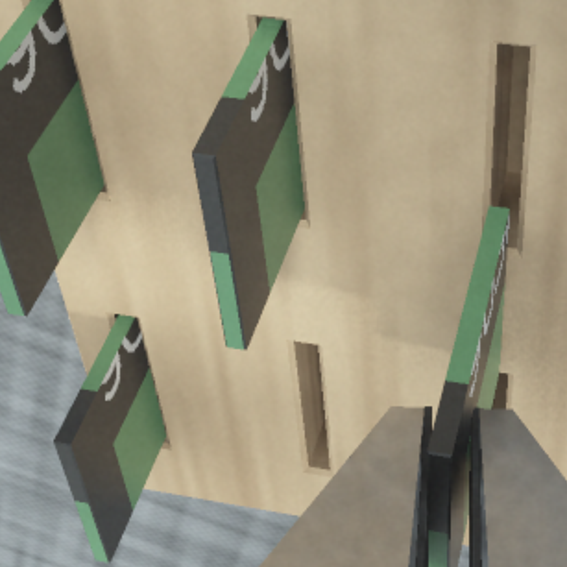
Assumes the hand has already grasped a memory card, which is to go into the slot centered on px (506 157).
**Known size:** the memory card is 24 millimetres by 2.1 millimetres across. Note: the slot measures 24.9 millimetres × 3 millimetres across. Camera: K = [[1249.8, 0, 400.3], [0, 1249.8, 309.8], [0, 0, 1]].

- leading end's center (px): (494, 291)
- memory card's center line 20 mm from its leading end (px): (461, 435)
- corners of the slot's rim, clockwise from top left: (496, 47), (529, 50), (515, 252), (487, 249)
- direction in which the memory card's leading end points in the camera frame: [0.21, -0.70, 0.69]
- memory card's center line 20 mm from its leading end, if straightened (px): (460, 437)
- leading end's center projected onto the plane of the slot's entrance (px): (496, 286)

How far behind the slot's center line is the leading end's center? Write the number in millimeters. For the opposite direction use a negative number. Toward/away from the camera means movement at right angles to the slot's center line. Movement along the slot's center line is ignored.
17.6

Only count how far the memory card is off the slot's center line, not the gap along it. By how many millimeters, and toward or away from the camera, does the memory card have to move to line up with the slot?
17.6 mm toward the camera.

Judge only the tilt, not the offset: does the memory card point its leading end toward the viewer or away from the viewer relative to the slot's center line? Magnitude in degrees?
1° away

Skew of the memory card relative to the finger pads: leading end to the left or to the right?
right
